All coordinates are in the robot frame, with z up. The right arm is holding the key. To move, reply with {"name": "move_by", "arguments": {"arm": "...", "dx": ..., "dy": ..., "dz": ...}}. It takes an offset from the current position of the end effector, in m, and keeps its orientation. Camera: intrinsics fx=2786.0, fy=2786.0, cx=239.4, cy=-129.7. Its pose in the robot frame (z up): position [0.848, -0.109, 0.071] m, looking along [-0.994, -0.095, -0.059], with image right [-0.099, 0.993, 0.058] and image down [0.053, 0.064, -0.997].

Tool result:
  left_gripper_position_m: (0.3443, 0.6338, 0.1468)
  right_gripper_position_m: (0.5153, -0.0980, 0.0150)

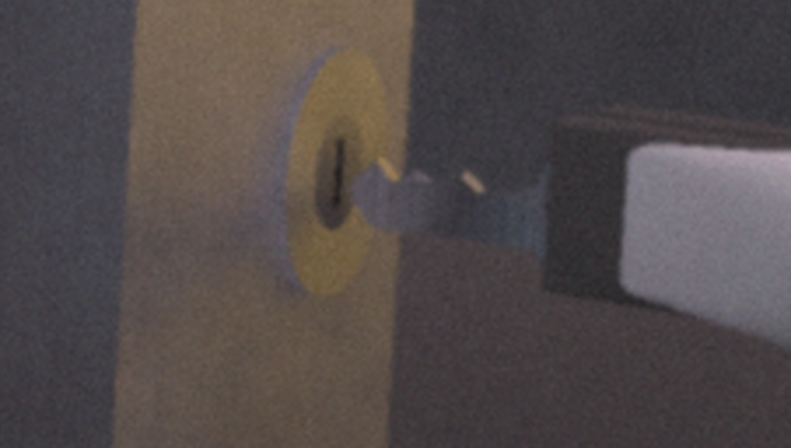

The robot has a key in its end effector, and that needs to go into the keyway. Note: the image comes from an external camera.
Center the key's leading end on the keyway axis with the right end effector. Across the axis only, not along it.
{"name": "move_by", "arguments": {"arm": "right", "dx": -0.0014, "dy": 0.0005, "dz": 0.0015}}
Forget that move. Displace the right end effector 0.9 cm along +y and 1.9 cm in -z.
{"name": "move_by", "arguments": {"arm": "right", "dx": 0.0000, "dy": 0.0090, "dz": -0.0190}}
